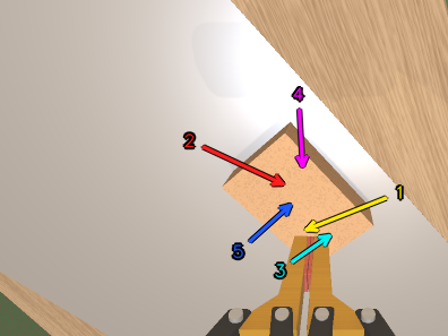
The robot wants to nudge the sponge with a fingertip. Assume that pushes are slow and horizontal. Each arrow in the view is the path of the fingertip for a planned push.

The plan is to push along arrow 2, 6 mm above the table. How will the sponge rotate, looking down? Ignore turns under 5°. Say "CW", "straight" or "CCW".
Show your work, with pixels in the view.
The push goes from (203, 147) to (282, 183).
In the view, it goes mostly right.
The center of mass is at (301, 197). Projected to the push's height, it's at (302, 192).
The push's line passes through the center of mass.
Pushing right, through the center of mass, slides it with almost no turn.
Answer: straight
